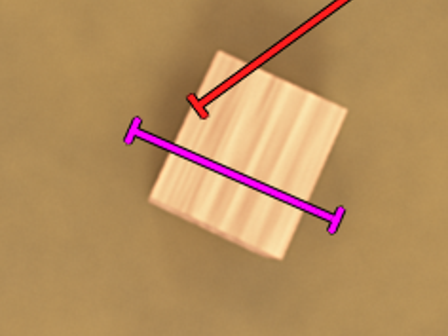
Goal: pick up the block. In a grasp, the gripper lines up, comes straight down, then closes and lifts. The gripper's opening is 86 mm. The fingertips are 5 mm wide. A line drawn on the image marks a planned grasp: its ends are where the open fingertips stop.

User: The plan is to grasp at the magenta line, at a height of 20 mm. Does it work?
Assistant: Yes.
